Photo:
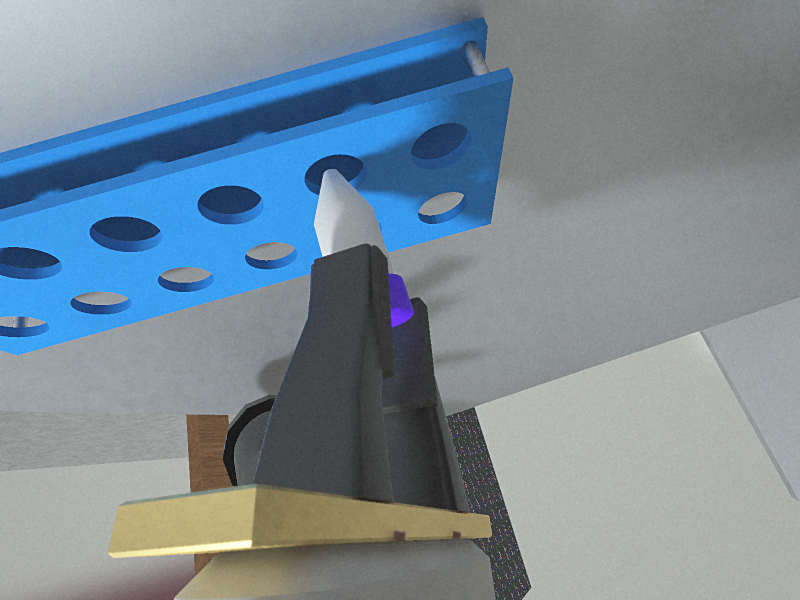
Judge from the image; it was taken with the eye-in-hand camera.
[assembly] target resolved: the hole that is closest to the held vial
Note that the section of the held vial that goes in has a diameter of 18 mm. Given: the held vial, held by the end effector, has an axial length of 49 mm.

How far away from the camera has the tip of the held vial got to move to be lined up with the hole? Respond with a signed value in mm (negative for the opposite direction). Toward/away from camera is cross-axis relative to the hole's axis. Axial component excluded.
3.8

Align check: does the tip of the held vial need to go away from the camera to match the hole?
yes

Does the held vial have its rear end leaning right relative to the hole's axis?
yes
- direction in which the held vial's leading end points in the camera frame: [-0.29, -0.91, 0.31]
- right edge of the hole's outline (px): [366, 170]
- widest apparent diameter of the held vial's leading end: 15 px
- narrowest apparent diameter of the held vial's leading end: 9 px
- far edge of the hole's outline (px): [340, 196]
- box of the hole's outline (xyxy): [304, 154, 366, 197]
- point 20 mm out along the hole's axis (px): [348, 229]
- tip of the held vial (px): [330, 173]

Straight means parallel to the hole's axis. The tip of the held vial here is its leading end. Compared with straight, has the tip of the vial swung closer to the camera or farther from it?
closer
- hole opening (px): [336, 176]
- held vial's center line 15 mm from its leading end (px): [343, 215]
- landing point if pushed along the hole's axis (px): [329, 169]
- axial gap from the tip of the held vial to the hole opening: 1.5 mm
